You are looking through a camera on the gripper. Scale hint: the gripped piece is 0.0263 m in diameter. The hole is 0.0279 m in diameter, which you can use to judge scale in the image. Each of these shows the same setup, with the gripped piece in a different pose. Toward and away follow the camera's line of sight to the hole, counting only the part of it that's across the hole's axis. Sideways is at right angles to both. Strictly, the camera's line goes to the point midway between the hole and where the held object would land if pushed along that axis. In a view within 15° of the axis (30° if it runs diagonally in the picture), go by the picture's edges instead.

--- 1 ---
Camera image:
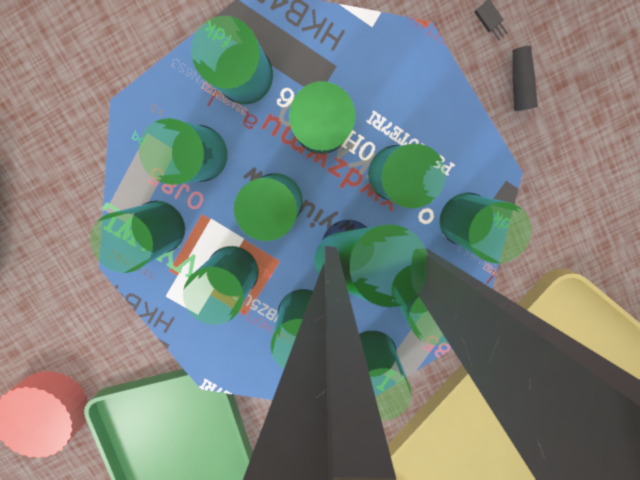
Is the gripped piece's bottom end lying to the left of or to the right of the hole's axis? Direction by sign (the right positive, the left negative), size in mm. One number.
-4.7
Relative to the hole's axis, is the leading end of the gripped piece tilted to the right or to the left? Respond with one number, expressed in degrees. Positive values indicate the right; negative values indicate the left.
-10
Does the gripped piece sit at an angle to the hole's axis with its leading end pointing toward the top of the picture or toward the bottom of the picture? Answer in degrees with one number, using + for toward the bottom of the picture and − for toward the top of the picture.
12
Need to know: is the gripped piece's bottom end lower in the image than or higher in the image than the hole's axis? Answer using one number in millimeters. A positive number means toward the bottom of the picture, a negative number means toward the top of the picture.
4.1
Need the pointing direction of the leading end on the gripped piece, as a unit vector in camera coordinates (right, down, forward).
[-0.17, 0.02, 0.99]
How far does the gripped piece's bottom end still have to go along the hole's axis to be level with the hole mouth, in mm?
Hard to tell when looking along the axis: roughly 8 to 31 mm. A look from the side would settle it.

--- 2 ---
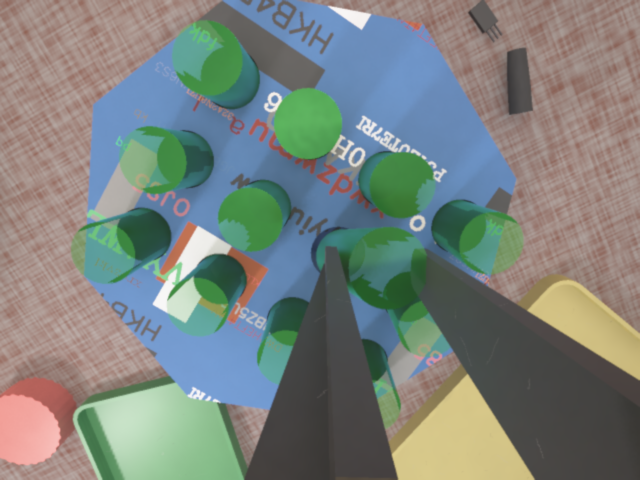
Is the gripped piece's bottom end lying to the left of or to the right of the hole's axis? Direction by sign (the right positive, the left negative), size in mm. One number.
1.9
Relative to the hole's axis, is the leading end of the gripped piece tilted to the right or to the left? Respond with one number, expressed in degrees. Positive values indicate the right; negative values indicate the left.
-9
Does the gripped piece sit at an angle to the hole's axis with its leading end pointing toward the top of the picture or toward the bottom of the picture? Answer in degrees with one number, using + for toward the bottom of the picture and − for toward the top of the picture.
11
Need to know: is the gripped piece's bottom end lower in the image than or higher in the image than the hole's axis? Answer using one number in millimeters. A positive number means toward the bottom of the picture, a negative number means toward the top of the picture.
-0.6
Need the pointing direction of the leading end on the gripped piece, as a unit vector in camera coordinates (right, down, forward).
[-0.15, -0.01, 0.99]
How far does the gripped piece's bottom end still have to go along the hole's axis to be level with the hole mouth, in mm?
Hard to tell when looking along the axis: roughly 3 to 25 mm. A look from the side would settle it.

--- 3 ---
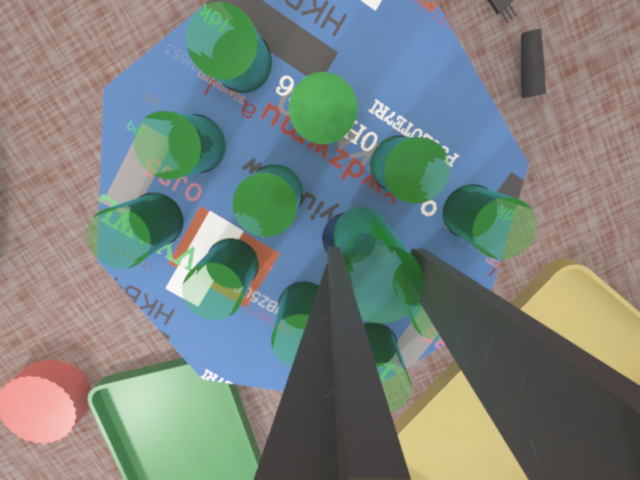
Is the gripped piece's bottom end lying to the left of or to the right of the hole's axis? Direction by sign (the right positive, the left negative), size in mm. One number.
4.8
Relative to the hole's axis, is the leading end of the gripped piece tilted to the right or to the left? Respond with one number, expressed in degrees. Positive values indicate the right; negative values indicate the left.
0
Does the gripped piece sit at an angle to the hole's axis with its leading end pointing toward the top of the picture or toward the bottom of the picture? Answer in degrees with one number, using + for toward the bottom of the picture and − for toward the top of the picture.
0
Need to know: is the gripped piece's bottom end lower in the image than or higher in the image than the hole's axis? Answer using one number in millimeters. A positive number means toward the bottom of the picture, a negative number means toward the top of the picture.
-4.8
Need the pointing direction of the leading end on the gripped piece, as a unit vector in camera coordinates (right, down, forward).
[0.00, -0.25, 0.97]
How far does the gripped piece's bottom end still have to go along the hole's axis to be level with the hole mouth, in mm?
Hard to tell when looking along the axis: roughly 4 to 26 mm. A look from the side would settle it.

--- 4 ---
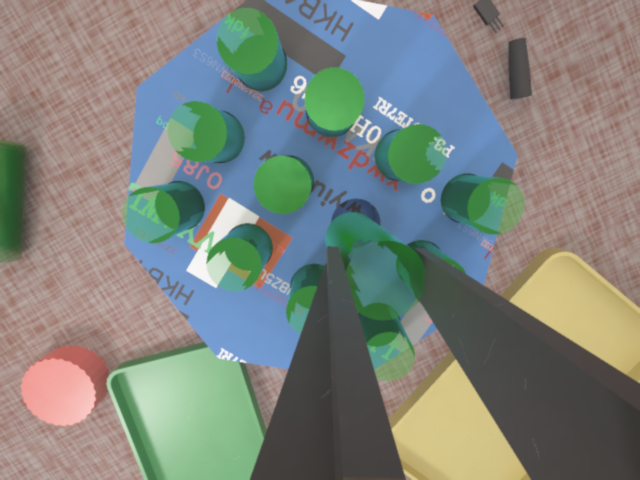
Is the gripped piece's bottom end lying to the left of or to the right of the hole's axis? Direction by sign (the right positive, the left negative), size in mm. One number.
-4.7
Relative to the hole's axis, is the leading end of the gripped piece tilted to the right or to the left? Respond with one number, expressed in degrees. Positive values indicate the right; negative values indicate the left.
-4
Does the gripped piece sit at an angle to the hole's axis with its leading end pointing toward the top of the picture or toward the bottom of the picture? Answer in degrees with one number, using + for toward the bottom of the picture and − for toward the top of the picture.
0
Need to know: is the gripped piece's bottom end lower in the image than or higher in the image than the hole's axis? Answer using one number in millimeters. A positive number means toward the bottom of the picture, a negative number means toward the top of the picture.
3.0
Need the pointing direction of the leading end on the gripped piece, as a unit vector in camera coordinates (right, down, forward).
[-0.07, -0.19, 0.98]
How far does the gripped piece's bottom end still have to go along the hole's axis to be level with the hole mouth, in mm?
Hard to tell when looking along the axis: roughly 25 to 49 mm. A look from the side would settle it.

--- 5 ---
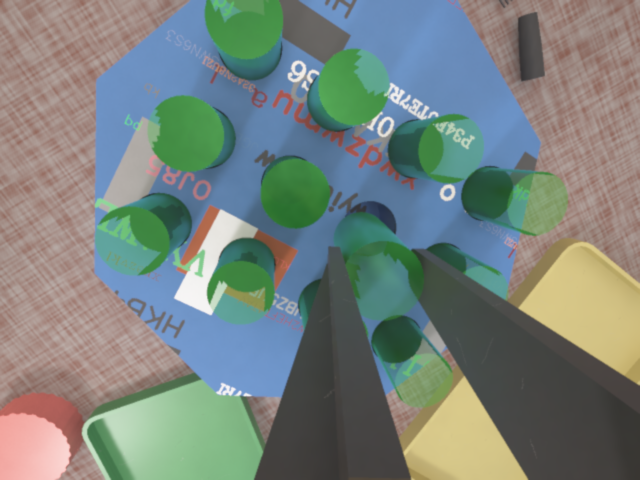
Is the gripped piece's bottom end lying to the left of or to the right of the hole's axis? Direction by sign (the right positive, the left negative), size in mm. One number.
-4.8
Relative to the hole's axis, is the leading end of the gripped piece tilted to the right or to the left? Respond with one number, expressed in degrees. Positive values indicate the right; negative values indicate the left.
7
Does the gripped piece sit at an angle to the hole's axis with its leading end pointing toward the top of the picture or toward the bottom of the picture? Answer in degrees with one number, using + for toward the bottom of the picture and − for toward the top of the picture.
1
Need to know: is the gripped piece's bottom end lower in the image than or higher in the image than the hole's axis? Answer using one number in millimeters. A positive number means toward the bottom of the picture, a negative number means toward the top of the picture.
4.3
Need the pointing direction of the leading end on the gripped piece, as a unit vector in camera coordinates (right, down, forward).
[0.00, -0.19, 0.98]
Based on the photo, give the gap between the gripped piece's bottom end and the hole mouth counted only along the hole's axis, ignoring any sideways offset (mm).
1.5 mm

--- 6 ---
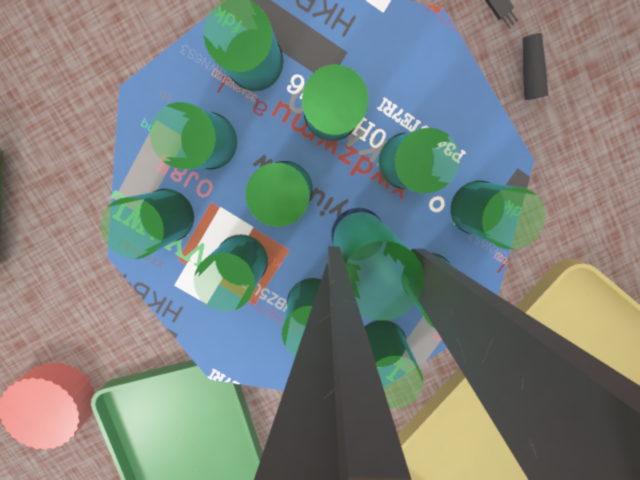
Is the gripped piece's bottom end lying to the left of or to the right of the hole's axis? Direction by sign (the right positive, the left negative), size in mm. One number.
0.0
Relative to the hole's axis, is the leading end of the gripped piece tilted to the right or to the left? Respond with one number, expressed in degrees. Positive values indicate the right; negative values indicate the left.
0
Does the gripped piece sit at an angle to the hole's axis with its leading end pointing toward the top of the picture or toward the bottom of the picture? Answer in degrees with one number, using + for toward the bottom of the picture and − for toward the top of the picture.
0
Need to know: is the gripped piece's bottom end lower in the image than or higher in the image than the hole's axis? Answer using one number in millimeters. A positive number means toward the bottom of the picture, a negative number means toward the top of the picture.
0.0
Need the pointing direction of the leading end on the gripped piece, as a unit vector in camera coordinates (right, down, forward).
[0.00, -0.19, 0.98]
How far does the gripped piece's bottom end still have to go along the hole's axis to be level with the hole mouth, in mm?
Hard to tell when looking along the axis: roughly 6 to 29 mm. A look from the side would settle it.

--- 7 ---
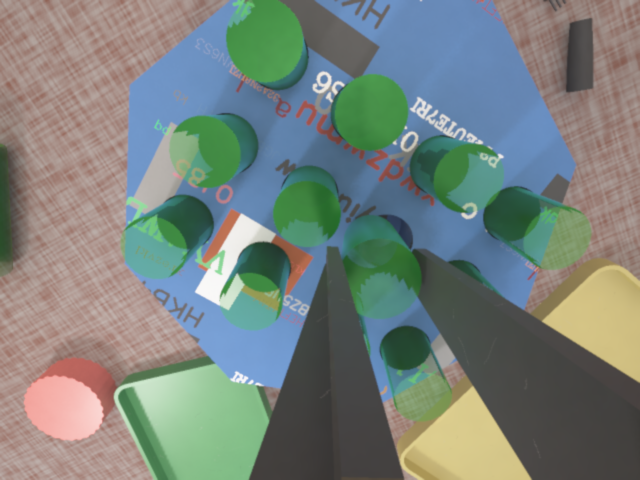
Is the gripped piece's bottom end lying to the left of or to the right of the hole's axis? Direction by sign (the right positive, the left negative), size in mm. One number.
-6.7
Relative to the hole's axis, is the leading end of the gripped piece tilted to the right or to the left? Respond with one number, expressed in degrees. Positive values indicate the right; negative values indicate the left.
1
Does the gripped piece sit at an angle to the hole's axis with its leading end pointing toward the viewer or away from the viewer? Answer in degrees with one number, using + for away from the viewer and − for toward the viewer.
9
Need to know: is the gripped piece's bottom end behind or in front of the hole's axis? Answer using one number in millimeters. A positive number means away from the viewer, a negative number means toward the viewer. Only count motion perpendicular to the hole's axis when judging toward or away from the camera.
-3.9
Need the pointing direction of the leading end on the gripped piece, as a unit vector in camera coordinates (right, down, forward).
[0.08, -0.16, 0.98]
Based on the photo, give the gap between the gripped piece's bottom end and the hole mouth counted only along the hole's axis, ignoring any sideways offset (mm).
2.1 mm

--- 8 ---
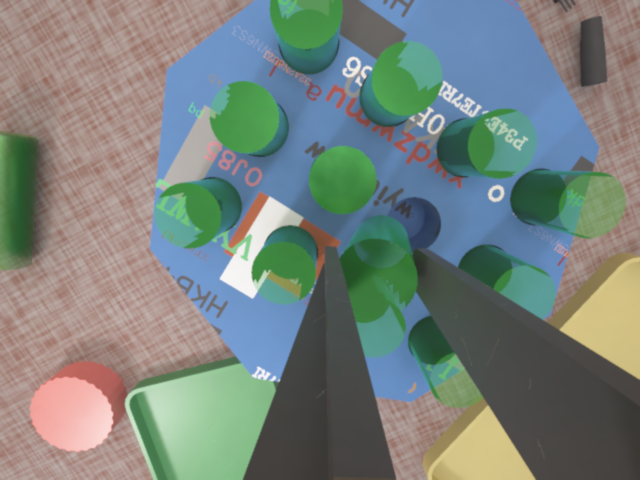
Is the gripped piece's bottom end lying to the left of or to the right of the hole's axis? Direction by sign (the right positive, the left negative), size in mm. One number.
-16.3
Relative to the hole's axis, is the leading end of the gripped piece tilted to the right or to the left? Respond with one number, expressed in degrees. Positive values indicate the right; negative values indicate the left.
10
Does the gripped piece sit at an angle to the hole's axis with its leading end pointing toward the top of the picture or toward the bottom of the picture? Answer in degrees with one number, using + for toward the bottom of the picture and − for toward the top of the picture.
1
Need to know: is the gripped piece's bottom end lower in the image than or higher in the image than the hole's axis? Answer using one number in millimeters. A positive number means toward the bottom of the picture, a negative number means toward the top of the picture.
7.6
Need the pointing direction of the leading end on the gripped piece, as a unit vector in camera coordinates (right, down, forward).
[0.17, -0.16, 0.97]
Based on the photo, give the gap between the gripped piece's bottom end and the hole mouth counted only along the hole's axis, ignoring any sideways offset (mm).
3.6 mm
